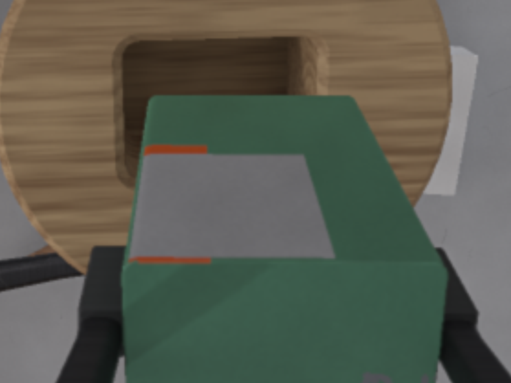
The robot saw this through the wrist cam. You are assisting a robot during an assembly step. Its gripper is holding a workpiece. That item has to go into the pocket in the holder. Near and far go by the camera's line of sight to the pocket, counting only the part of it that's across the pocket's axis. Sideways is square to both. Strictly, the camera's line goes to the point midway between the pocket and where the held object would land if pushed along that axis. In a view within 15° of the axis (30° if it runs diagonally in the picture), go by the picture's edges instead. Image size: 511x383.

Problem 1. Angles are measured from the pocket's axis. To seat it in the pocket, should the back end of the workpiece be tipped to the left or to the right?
right
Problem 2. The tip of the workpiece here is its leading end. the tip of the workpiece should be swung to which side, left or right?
left
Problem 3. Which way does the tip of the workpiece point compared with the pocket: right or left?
Right
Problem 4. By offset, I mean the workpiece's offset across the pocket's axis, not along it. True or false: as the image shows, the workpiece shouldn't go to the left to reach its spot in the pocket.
False
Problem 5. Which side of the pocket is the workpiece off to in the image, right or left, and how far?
Right, 1.2 mm
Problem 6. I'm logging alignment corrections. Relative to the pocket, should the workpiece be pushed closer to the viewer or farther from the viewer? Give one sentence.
It should be pushed closer to the viewer.
